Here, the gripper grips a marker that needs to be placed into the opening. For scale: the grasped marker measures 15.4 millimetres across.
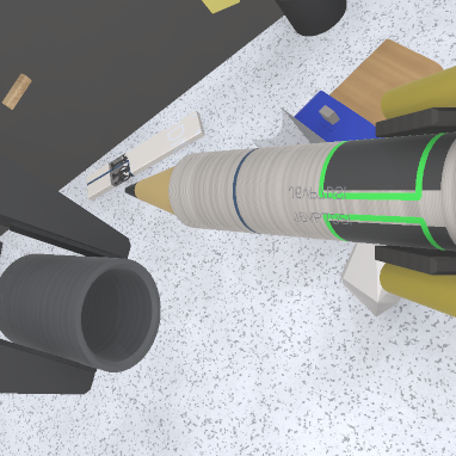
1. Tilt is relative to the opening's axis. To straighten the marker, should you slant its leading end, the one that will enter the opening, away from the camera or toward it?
toward

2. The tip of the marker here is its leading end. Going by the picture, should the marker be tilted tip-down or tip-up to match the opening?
tip-down

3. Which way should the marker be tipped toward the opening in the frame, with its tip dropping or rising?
dropping

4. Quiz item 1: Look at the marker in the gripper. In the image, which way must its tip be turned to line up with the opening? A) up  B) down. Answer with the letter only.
B

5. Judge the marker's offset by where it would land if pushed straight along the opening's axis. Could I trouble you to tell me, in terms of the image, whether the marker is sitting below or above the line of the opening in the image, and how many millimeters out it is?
Above, 29.6 mm
